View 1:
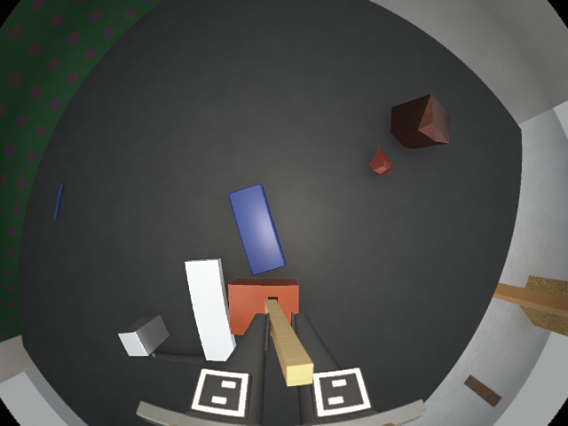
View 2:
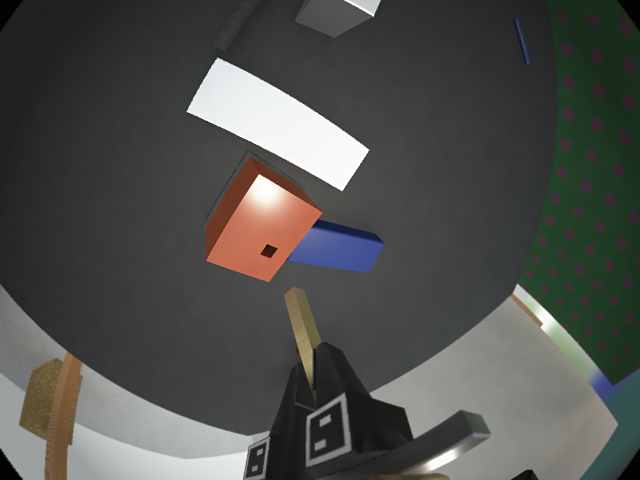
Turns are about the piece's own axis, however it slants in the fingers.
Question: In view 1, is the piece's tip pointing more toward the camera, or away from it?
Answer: away

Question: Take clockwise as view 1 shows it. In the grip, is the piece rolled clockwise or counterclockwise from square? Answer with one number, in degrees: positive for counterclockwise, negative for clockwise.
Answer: 0

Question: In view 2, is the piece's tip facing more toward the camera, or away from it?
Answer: away
